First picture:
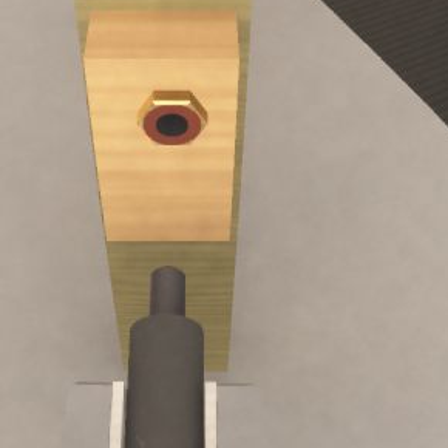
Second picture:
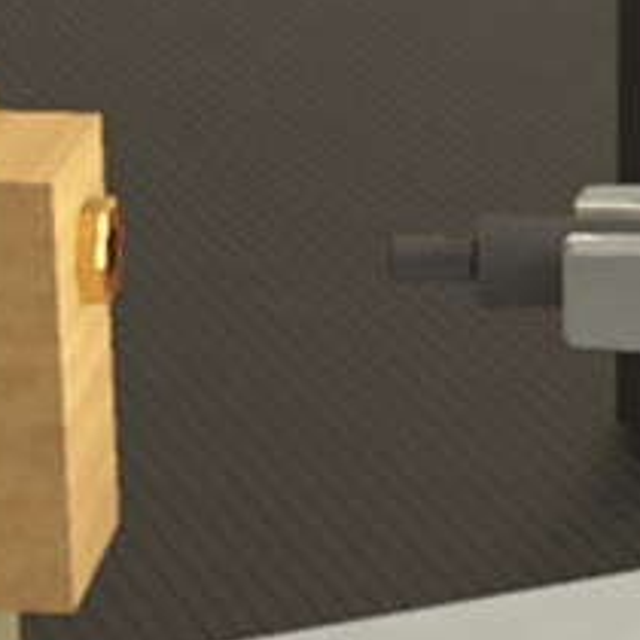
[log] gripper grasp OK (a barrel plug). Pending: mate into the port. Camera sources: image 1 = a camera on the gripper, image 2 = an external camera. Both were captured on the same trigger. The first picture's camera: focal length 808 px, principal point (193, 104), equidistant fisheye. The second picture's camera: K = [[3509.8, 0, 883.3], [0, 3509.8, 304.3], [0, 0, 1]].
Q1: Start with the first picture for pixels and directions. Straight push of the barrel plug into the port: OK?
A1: Yes. It's lined up and straight, so push it straight in.
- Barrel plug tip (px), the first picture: (168, 272)
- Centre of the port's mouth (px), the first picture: (172, 125)
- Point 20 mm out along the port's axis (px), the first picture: (170, 209)
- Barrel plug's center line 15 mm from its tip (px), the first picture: (166, 356)
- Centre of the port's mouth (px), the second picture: (112, 251)
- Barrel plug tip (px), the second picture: (388, 258)
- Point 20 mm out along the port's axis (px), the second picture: (281, 255)
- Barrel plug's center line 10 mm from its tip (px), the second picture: (472, 260)
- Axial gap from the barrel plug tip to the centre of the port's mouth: 33 mm
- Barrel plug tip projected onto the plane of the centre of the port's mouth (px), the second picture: (112, 251)
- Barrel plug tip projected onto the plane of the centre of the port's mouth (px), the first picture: (171, 125)
